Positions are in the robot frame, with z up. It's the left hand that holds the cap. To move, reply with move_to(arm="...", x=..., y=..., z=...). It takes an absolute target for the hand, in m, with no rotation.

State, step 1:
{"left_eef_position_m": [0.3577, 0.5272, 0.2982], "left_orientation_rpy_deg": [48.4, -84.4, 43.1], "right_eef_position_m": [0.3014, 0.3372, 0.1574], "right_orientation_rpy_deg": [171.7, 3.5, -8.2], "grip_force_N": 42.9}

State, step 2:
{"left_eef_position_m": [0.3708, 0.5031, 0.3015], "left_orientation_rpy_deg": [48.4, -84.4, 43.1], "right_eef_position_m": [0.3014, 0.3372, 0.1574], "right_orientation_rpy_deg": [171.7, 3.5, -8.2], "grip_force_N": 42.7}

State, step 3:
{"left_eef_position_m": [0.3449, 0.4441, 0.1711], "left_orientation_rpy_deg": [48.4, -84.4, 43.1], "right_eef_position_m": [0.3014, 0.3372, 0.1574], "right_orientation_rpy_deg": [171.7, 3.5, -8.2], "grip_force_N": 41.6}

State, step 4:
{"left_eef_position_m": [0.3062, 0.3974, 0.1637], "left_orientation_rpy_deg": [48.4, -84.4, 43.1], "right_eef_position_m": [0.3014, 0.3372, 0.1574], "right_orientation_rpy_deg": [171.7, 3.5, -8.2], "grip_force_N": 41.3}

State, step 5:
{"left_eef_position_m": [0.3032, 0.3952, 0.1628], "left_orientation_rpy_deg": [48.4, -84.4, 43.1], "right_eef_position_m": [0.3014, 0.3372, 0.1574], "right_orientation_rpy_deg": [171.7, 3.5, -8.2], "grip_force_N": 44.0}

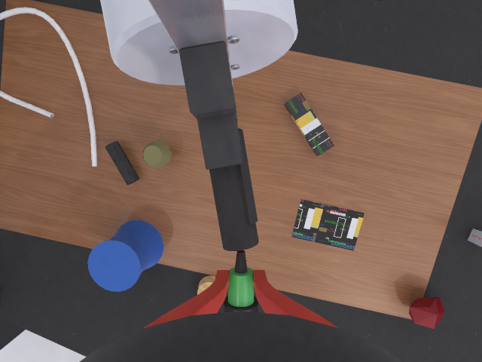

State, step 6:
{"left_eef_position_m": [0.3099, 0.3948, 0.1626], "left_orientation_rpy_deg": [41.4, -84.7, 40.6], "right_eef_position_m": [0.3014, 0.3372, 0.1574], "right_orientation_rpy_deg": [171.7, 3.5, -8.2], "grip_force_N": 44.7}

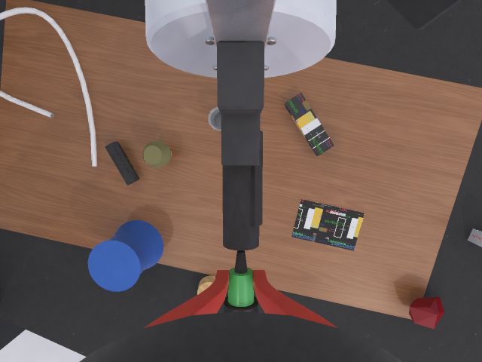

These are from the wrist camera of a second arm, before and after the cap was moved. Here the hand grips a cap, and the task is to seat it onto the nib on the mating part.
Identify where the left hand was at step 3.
[0.3449, 0.4441, 0.1711]
